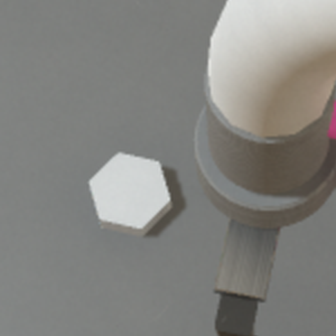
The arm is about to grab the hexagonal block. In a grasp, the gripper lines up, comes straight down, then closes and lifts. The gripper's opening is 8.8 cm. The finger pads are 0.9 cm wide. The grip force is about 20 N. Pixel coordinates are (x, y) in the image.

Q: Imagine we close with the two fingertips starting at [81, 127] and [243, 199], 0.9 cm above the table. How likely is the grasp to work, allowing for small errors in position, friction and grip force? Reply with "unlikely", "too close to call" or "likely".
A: too close to call
